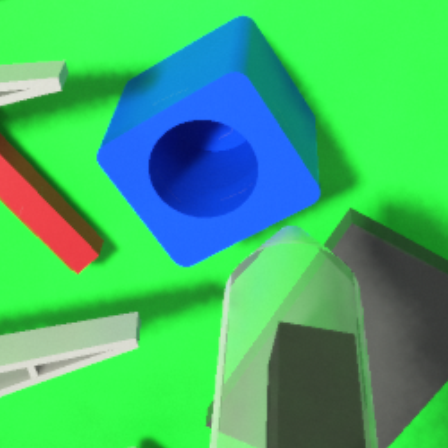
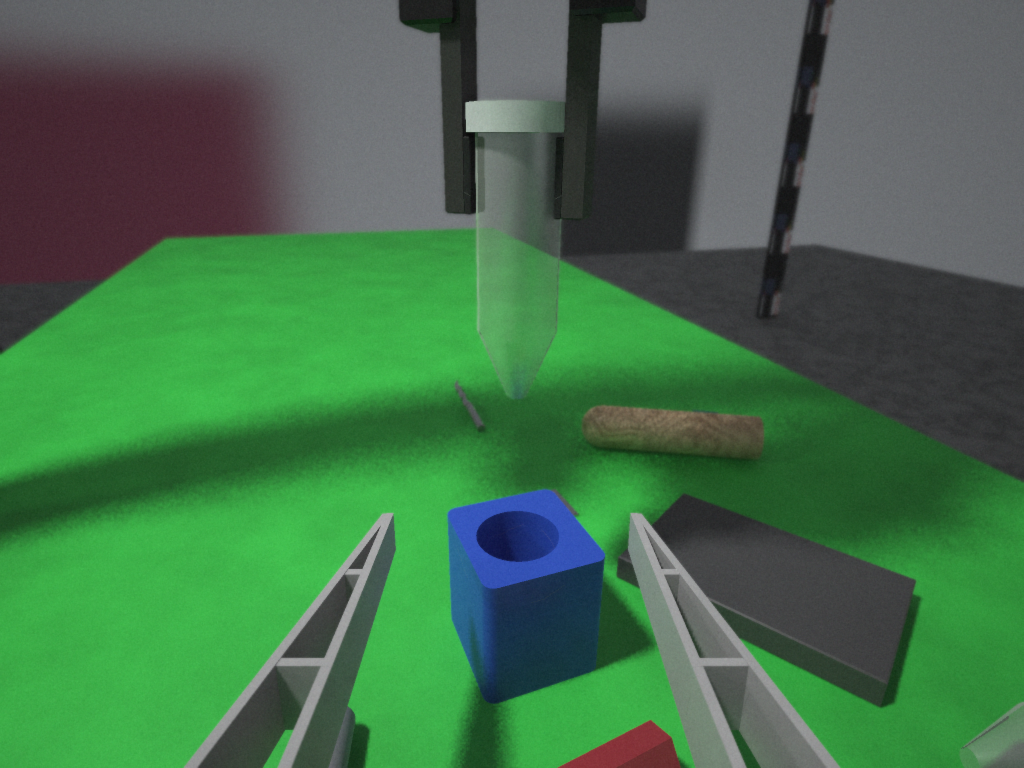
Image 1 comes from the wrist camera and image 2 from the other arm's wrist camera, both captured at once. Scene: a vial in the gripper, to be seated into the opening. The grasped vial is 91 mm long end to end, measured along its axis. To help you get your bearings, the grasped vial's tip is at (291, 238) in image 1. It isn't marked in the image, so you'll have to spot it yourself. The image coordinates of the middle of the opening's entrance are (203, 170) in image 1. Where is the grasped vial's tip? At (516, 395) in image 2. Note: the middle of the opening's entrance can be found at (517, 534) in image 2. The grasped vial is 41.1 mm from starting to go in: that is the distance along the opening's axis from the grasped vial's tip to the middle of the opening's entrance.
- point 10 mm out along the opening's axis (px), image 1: (199, 188)
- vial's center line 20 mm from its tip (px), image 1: (292, 291)
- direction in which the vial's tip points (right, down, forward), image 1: [0.00, -0.63, 0.77]
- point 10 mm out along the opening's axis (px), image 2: (518, 509)
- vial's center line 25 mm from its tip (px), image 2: (517, 325)
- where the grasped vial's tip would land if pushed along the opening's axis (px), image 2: (515, 497)
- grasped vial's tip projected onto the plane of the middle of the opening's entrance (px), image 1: (291, 154)
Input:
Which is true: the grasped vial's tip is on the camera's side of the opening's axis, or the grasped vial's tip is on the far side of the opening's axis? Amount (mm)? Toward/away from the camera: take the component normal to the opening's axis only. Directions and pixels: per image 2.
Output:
22.4 mm to the far side
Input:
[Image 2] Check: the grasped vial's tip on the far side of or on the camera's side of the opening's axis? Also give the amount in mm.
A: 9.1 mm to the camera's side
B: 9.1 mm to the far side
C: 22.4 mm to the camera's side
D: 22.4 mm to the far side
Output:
D
